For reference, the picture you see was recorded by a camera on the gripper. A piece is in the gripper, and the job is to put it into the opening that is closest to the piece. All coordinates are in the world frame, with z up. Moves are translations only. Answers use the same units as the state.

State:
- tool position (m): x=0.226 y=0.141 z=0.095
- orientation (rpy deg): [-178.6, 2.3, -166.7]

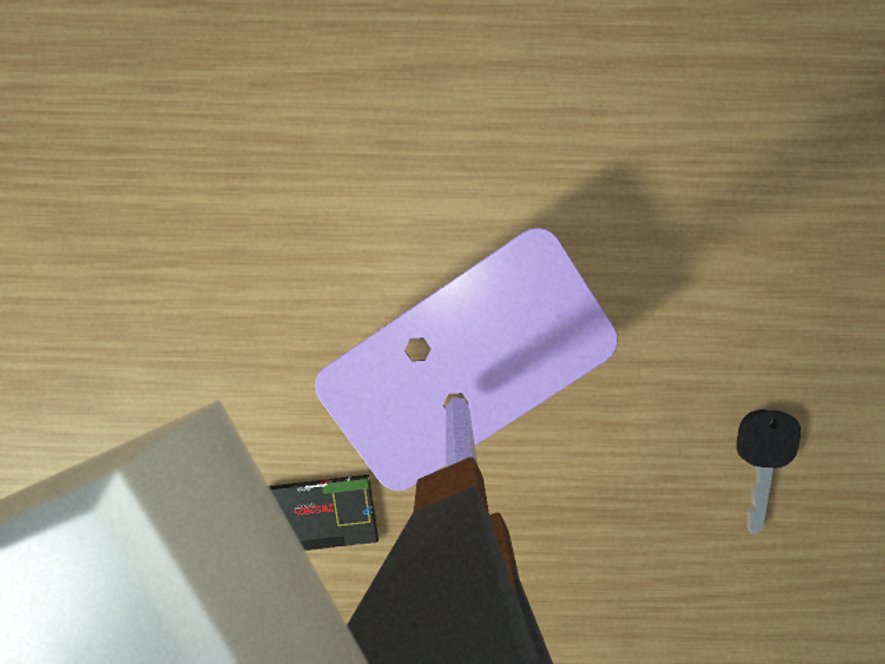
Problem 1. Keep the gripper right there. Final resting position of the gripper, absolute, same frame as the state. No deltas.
x=0.226 y=0.141 z=0.095
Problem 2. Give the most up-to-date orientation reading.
[-178.6, 2.3, -166.7]
